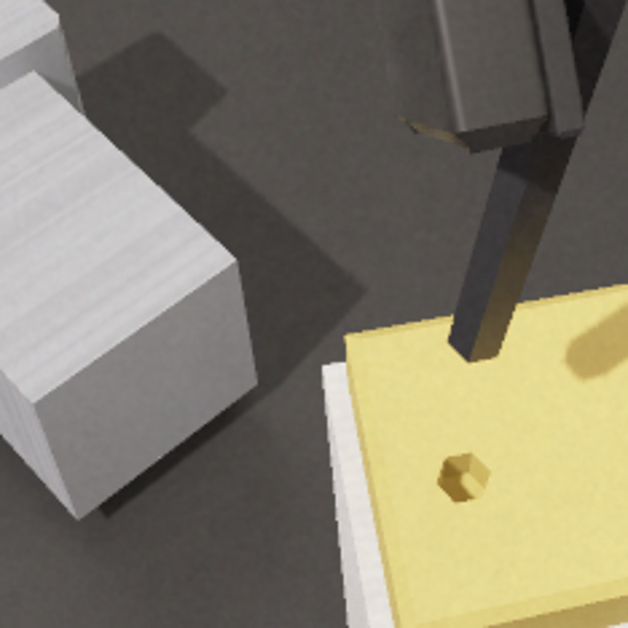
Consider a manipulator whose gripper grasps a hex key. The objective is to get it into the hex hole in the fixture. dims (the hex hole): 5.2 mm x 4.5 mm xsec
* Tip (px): (475, 338)
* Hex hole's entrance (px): (463, 477)
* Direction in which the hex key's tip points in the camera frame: [-0.17, 0.53, 0.83]
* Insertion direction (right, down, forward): [-0.09, 0.52, 0.85]
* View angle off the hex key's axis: 26°
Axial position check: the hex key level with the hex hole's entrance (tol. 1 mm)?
No
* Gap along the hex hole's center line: 26.4 mm
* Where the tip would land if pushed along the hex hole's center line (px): (459, 455)
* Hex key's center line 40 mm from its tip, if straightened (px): (517, 40)
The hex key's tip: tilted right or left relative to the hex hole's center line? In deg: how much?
Left, 4°
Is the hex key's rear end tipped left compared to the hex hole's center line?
No
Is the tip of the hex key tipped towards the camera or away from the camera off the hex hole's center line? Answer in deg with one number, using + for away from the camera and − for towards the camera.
-2
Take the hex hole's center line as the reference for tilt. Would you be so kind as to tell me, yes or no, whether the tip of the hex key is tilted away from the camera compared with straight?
No
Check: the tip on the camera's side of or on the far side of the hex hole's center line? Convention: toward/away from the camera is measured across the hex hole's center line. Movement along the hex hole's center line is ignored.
Far side
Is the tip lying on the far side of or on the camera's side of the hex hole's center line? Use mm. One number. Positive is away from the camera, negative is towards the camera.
2.0
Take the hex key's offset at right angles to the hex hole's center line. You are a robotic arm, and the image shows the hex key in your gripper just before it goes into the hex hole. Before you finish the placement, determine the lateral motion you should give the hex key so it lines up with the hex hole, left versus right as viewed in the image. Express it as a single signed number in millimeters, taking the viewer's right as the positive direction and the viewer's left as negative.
+0.7 mm
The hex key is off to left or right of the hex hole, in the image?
Left
